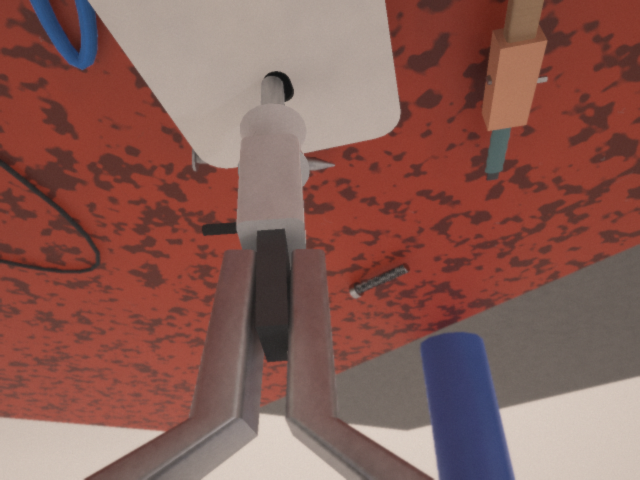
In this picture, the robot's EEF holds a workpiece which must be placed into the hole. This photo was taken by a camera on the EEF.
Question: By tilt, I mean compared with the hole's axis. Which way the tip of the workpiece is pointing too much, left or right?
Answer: It points too much to the left.

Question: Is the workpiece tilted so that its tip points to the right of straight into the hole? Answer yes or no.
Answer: no

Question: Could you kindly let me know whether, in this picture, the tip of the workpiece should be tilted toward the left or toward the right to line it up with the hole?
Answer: The tip should be tilted toward the right.

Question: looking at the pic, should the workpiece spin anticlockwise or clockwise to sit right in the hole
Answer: anticlockwise

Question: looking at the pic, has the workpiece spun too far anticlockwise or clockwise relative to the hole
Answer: clockwise

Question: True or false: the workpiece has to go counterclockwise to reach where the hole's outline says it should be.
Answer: True.

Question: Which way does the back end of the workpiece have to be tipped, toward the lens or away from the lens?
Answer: Away from the lens

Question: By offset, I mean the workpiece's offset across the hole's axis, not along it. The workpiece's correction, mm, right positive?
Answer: 2 mm
